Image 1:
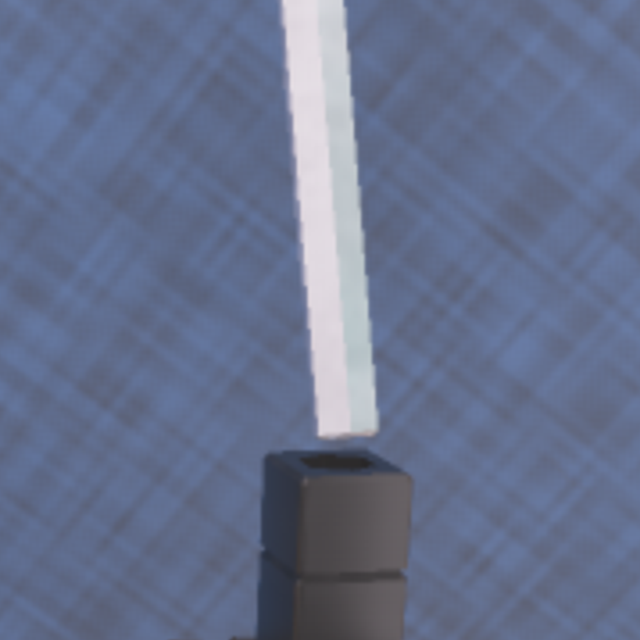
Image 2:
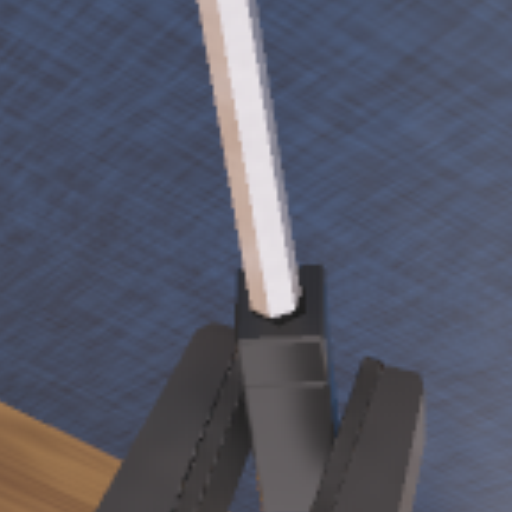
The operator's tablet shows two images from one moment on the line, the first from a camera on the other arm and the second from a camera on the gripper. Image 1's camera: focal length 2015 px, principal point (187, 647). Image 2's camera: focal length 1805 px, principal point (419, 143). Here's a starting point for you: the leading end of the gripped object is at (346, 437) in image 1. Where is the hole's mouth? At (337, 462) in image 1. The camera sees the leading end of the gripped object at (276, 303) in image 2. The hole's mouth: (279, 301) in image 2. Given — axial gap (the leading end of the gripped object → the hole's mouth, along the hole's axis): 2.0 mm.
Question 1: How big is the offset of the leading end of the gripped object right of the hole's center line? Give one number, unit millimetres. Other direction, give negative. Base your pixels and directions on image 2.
-0.3
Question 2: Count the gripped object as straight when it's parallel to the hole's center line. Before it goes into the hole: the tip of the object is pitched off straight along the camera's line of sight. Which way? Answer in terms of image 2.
Toward the lens
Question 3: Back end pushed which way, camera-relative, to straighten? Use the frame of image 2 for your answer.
Toward the camera.
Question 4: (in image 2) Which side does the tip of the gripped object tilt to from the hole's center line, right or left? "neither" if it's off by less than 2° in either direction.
neither
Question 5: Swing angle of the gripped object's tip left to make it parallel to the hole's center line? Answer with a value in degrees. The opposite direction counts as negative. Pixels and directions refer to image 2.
+1
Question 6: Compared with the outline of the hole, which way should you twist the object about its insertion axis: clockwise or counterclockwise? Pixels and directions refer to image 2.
Twist it counterclockwise.
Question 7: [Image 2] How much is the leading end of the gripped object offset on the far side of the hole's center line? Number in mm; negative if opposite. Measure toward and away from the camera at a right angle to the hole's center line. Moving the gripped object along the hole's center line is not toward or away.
-1.6
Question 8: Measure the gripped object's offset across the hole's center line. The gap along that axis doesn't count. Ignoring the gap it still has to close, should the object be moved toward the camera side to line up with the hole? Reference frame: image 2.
No
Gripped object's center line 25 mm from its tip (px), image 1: (313, 36)
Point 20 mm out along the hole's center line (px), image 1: (354, 143)
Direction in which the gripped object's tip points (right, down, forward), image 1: [0.09, 0.99, 0.09]
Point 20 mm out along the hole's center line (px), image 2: (260, 146)
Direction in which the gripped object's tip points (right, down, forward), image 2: [0.08, 0.82, 0.56]
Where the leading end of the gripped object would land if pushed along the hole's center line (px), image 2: (278, 317)
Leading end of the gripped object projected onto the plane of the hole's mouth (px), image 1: (344, 468)
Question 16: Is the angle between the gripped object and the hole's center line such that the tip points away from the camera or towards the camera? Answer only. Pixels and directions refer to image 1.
Towards
